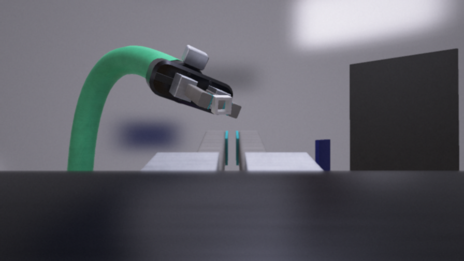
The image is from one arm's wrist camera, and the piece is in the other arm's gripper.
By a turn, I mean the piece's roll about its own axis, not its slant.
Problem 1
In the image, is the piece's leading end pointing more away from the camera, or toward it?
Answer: Toward

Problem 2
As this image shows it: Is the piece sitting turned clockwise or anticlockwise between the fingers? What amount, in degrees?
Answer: Anticlockwise, 19°

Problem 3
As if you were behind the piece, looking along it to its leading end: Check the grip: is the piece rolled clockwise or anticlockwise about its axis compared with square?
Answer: Clockwise
